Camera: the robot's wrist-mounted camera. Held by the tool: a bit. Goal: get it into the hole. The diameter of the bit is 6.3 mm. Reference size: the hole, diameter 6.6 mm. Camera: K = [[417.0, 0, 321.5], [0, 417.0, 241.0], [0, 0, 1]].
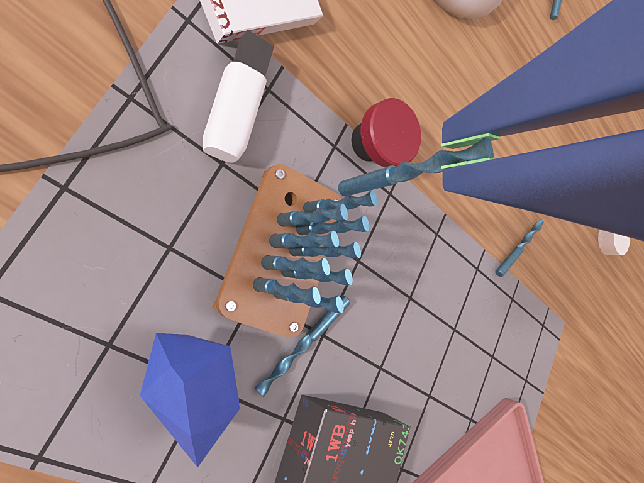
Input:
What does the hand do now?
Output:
Tilt the bit's back end 2° down in the image, pivoting on its leading end. Move the bit 2.4 mm towards the camera. Then push it straight in.
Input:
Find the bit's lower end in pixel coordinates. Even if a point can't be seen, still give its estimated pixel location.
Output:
[343, 188]
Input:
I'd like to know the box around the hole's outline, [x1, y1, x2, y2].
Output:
[284, 192, 297, 206]
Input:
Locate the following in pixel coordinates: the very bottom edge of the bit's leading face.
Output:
[345, 195]
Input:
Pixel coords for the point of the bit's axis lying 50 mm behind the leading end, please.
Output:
[440, 161]
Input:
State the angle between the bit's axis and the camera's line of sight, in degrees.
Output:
35°
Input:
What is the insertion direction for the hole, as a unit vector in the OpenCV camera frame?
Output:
[-0.52, 0.01, 0.85]
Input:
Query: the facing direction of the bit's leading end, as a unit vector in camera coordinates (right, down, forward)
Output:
[-0.51, 0.05, 0.86]
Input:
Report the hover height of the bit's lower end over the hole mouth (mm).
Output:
40.5 mm
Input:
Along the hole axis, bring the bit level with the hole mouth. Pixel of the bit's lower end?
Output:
[295, 198]
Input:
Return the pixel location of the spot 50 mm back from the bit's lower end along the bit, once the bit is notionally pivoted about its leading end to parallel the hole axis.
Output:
[442, 168]
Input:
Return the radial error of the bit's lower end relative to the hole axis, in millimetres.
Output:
2.4 mm
